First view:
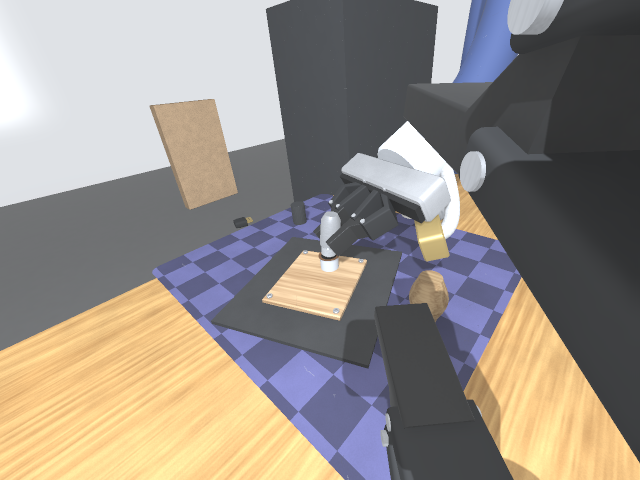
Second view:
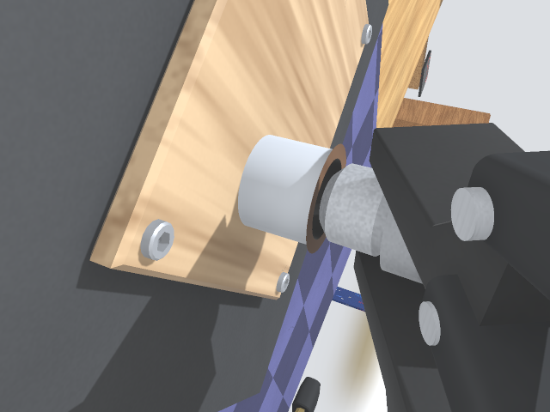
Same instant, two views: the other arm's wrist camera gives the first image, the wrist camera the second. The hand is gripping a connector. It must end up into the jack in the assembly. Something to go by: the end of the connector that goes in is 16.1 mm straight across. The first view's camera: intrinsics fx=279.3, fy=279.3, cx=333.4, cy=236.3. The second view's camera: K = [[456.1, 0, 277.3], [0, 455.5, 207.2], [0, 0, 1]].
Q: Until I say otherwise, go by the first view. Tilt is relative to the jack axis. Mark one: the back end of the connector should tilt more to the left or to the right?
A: left
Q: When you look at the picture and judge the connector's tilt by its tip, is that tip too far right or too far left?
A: The tip is too far left.
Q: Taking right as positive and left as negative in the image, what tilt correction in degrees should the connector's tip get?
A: 8°
